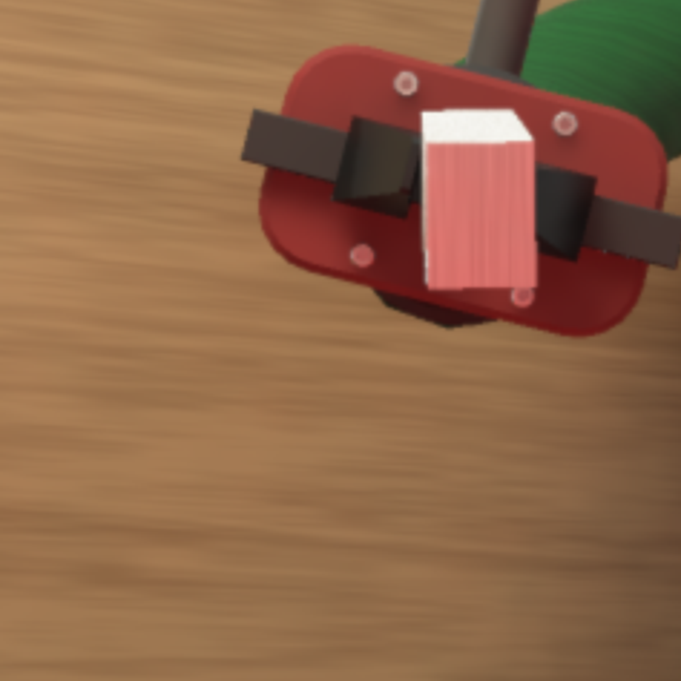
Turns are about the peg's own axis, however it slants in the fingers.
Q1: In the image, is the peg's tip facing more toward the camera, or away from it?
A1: toward

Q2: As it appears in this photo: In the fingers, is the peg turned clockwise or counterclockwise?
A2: counterclockwise
